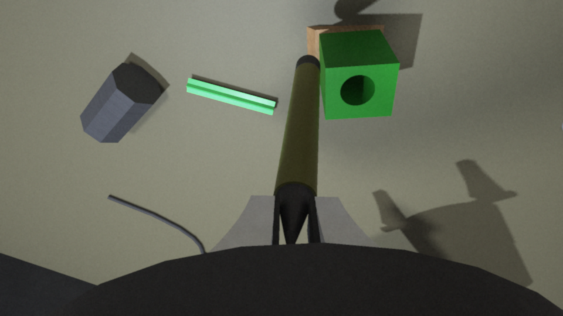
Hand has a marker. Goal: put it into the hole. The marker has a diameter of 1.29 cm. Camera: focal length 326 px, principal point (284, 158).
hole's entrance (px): (357, 90)
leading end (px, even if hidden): (308, 65)
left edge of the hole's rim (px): (340, 95)
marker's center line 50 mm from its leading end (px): (303, 114)
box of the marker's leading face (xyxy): [298, 55, 318, 75]
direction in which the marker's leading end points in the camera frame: [0.10, -0.62, 0.78]
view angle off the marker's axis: 23°
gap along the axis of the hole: 1 mm
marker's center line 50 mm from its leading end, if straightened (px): (313, 119)
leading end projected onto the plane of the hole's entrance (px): (308, 65)
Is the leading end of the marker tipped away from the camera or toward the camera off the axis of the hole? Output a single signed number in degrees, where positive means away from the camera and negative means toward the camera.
4
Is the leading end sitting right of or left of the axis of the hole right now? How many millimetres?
left, 23 mm
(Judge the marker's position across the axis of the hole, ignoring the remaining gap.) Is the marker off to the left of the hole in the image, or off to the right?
It's off to the left.
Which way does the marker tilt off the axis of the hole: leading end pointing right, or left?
right
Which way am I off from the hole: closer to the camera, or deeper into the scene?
Closer to the camera.
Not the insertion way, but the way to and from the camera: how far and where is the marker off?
22 mm too close to the camera
